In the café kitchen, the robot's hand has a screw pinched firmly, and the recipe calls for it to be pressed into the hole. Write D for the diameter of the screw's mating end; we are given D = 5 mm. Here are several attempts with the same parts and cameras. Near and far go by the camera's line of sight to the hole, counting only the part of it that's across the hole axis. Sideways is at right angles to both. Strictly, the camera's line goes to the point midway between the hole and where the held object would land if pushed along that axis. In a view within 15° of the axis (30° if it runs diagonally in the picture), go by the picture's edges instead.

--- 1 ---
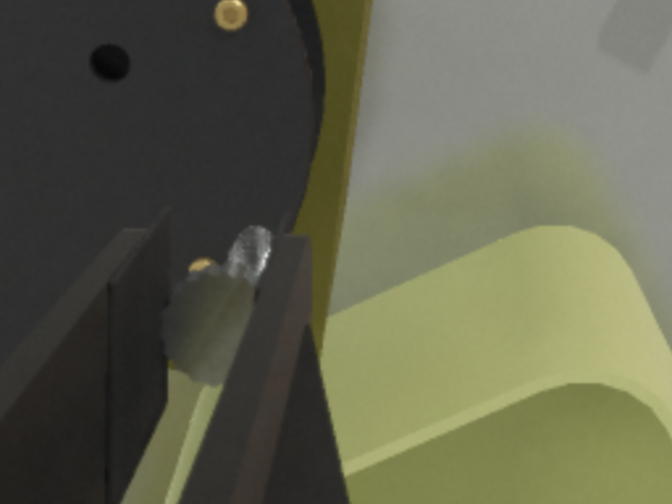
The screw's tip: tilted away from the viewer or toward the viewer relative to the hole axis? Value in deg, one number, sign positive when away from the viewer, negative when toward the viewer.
7
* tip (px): (256, 245)
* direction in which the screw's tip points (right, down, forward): [-0.01, -0.12, 0.99]

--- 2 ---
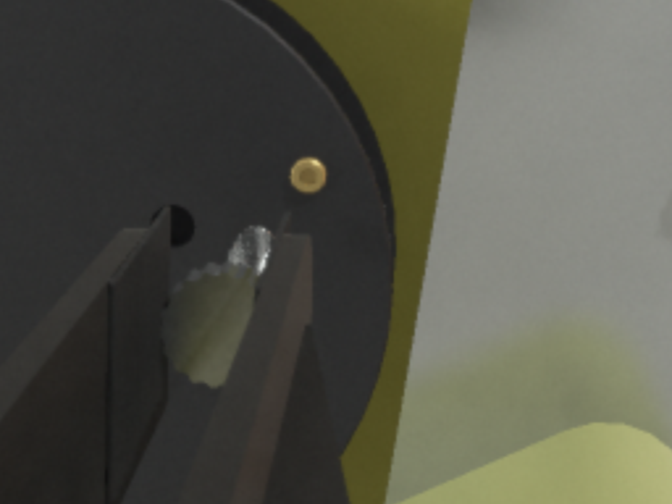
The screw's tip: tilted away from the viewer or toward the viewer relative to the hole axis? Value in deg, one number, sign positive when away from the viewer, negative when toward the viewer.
0
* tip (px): (256, 245)
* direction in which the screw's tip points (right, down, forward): [-0.01, -0.12, 0.99]

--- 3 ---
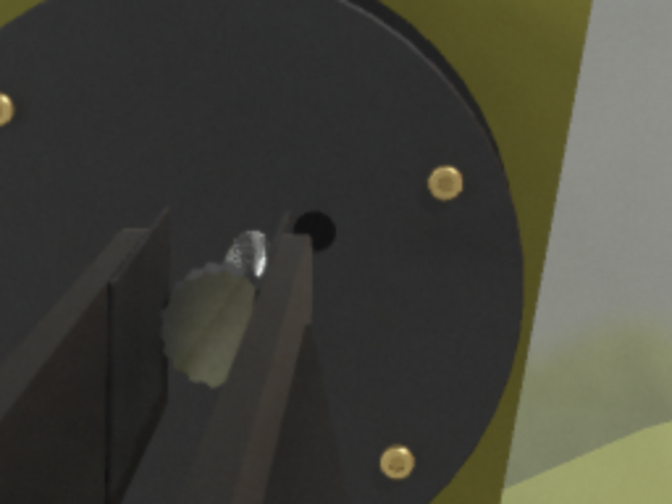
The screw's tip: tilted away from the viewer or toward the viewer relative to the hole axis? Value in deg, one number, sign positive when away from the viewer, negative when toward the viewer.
2
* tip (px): (251, 249)
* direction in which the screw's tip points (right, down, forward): [-0.03, -0.10, 0.99]

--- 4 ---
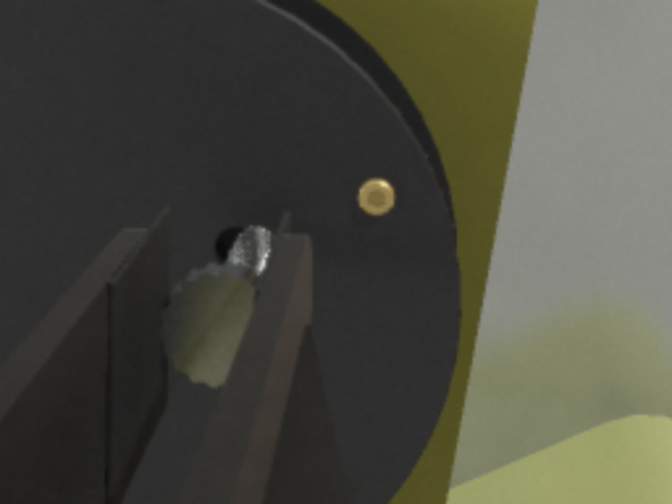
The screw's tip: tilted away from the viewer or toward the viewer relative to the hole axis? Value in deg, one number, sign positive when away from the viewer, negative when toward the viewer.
2
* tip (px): (256, 245)
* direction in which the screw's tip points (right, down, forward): [-0.01, -0.12, 0.99]

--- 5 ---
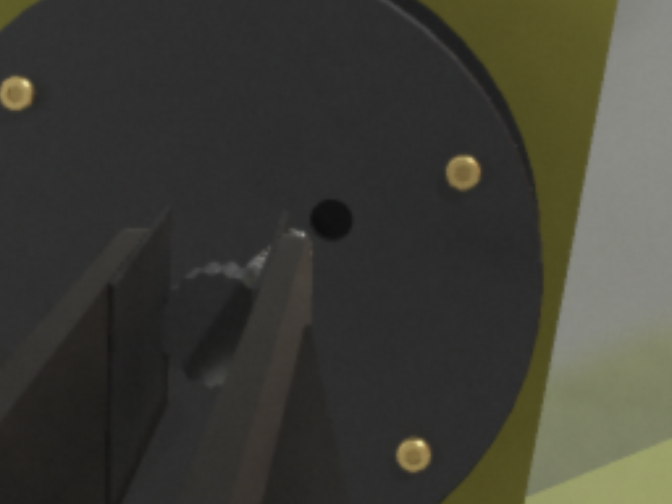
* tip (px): (294, 248)
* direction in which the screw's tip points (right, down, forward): [0.15, -0.11, 0.98]
